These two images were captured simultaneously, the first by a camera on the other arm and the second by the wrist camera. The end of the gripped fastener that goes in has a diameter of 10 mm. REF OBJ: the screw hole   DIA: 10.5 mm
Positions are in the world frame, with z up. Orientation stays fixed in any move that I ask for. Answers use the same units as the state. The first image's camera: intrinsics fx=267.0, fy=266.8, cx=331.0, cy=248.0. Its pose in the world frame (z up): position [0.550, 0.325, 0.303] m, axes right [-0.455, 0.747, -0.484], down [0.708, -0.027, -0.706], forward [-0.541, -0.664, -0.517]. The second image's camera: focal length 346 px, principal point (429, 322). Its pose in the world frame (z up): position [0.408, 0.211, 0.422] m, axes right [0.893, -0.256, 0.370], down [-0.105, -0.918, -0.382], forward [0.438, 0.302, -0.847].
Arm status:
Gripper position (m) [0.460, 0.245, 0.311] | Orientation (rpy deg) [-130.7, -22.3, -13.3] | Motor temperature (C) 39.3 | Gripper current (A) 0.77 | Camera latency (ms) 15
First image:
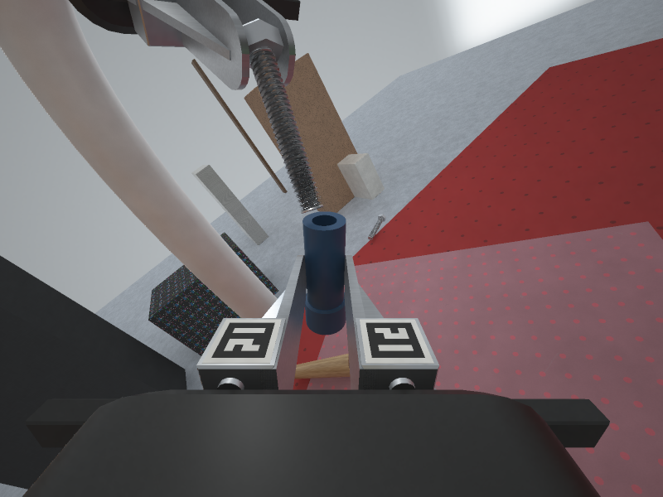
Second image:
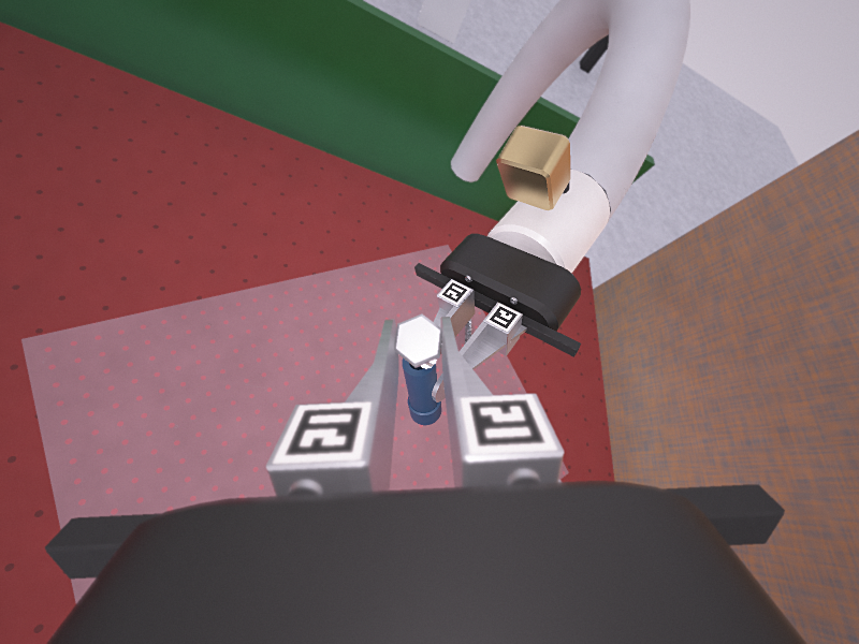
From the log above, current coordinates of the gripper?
[0.460, 0.245, 0.311]

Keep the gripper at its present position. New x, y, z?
[0.460, 0.245, 0.311]
